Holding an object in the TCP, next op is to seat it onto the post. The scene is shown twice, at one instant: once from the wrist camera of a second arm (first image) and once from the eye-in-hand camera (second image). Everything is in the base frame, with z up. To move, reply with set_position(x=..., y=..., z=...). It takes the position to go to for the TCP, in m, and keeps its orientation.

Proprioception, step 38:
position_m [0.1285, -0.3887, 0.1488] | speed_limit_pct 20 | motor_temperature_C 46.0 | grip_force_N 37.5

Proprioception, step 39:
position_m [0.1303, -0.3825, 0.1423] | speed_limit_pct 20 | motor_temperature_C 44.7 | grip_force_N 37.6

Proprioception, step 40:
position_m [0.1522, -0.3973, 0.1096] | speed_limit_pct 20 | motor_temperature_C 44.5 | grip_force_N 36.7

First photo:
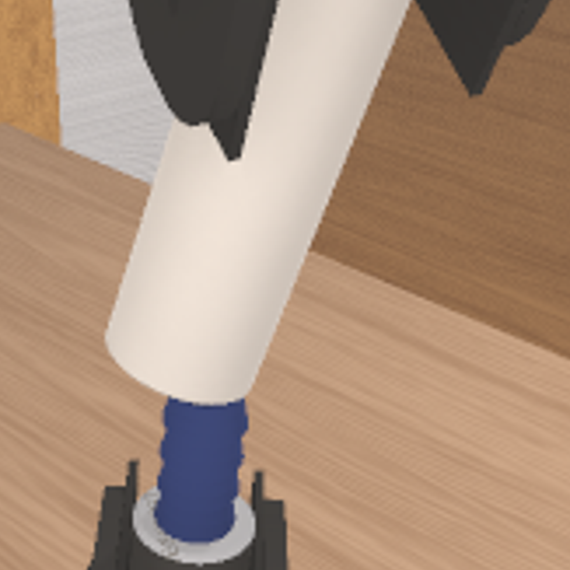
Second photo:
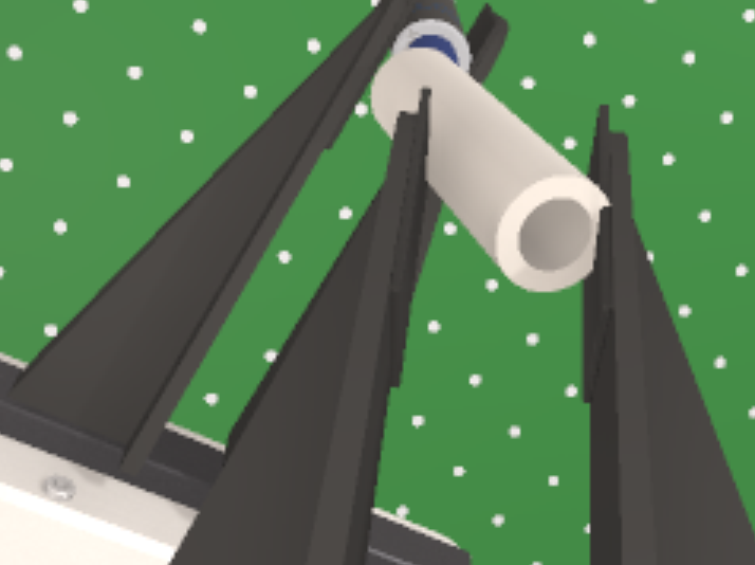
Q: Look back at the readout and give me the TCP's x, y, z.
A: [0.1522, -0.3973, 0.1096]
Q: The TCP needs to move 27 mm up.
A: set_position(x=0.1522, y=-0.3973, z=0.1366)
